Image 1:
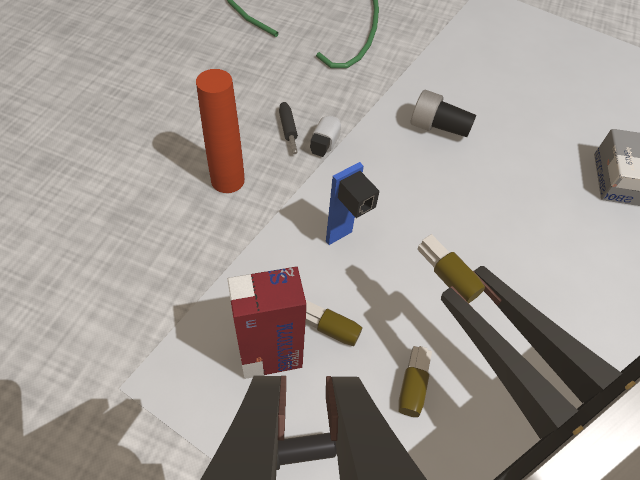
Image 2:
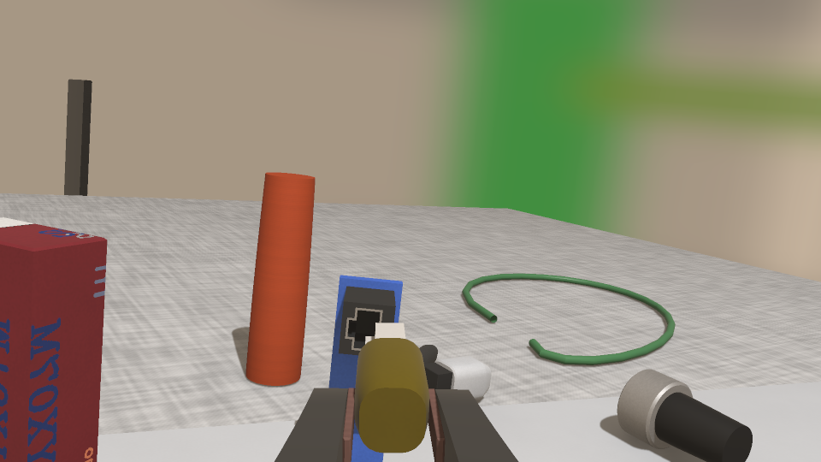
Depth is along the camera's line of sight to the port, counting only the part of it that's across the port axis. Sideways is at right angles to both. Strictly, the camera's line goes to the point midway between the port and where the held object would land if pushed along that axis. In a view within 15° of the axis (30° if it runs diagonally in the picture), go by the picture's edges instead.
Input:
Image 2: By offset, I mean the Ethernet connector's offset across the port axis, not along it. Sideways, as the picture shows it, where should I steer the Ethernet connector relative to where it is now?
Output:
Further left
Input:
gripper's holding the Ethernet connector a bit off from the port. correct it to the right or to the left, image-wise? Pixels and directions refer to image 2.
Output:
to the left
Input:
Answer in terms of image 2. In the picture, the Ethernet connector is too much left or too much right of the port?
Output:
Too much right
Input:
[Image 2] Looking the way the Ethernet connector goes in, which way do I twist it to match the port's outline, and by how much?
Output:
Clockwise, 5°
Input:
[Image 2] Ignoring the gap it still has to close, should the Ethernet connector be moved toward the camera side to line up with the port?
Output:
No
